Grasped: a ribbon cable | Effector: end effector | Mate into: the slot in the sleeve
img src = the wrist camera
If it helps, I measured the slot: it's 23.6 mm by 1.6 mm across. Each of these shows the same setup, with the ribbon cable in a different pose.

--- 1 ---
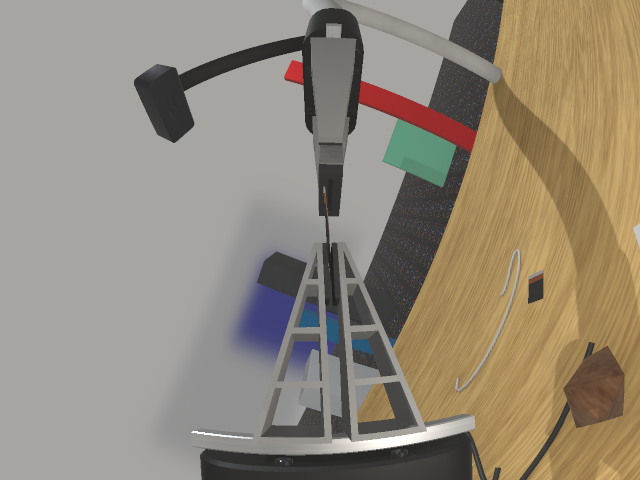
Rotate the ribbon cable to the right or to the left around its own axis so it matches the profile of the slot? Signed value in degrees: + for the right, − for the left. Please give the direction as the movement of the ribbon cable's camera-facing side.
5.2
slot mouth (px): (329, 196)
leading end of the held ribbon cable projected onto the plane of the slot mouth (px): (326, 198)

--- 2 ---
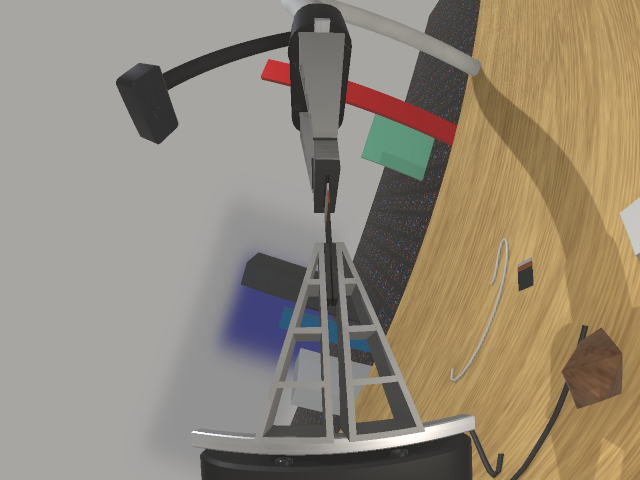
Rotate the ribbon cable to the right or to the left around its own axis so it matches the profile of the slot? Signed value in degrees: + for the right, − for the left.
0.0
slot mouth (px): (325, 192)
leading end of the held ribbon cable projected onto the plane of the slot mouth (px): (325, 192)

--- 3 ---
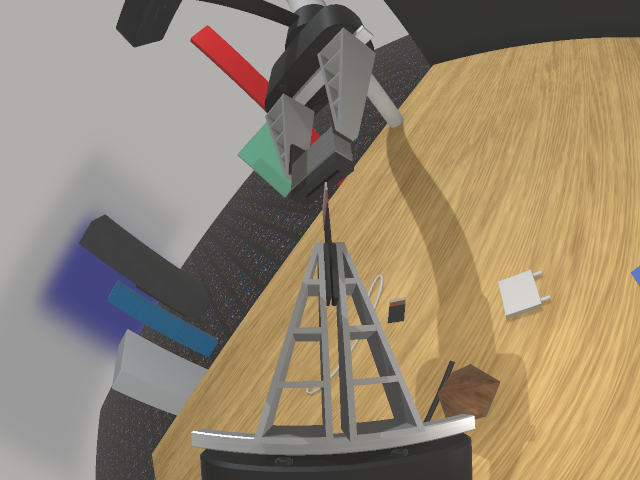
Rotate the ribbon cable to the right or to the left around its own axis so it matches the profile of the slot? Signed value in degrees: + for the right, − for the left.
36.6
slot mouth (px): (320, 185)
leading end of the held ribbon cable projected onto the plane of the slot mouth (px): (323, 187)

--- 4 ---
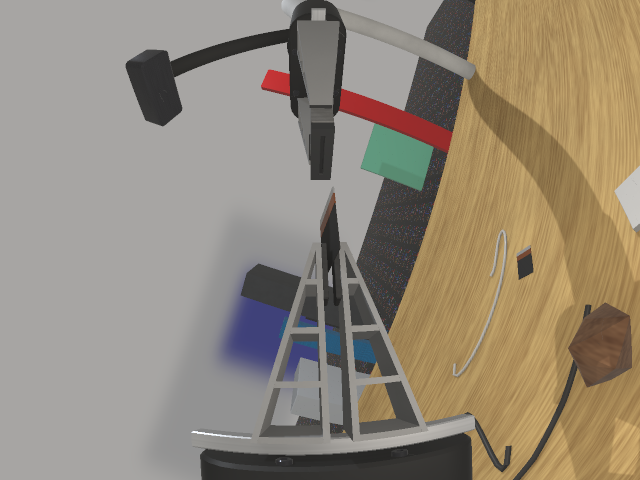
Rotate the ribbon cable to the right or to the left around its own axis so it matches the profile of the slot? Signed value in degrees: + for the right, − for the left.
-12.1
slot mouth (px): (321, 156)
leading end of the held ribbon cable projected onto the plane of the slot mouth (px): (324, 172)

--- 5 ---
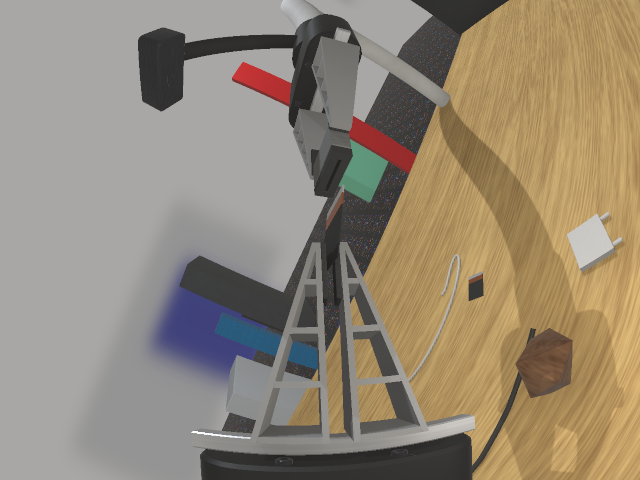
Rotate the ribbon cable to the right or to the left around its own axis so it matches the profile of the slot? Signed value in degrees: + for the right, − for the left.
0.4
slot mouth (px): (332, 176)
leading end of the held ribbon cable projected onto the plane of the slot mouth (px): (332, 168)
